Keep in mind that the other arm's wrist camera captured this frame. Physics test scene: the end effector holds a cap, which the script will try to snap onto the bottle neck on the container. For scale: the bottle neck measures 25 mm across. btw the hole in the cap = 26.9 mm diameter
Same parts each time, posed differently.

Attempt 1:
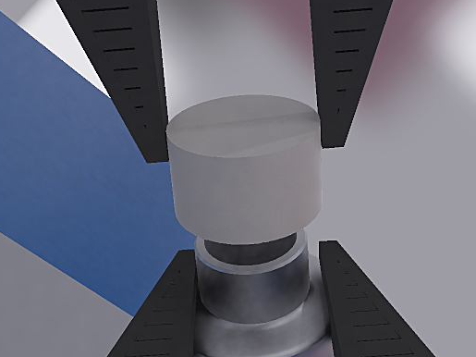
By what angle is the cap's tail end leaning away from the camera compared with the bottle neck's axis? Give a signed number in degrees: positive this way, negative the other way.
0
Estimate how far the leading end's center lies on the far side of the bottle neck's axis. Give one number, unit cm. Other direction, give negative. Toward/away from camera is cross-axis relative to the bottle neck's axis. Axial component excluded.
-0.55
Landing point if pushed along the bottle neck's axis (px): (253, 251)
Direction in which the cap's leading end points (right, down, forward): [0.05, 0.95, 0.31]
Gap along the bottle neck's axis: 1.18 cm

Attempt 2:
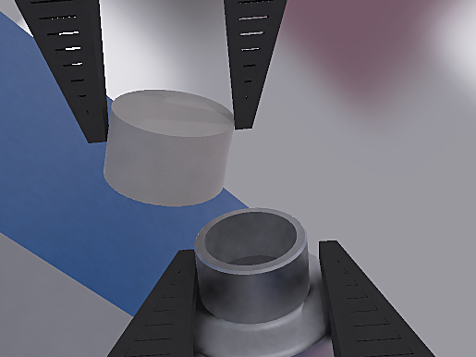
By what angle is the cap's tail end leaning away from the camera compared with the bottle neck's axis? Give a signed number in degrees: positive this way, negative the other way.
0
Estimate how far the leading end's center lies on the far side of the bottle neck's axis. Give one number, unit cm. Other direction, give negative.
2.62
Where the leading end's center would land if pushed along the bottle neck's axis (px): (166, 189)
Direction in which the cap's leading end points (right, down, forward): [-0.18, 0.95, 0.27]
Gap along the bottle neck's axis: 0.38 cm

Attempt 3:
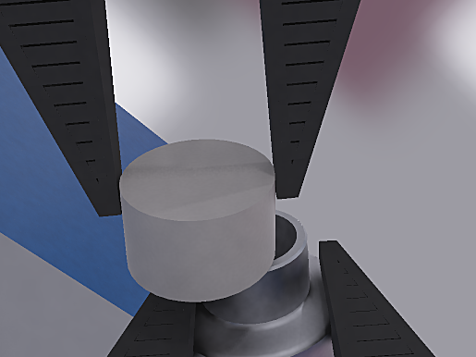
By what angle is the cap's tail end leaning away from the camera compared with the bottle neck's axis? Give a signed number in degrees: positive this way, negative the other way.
-3
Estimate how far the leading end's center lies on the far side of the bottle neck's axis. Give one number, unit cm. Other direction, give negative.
-0.71
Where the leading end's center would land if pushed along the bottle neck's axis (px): (203, 262)
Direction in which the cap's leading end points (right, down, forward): [0.00, 0.93, 0.36]
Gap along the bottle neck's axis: 0.28 cm
